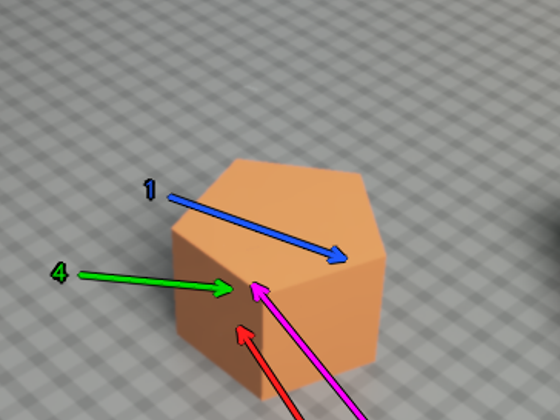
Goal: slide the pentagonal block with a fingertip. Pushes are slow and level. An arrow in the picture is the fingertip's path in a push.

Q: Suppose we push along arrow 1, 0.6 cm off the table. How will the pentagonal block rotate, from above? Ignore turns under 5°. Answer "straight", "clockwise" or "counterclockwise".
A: clockwise
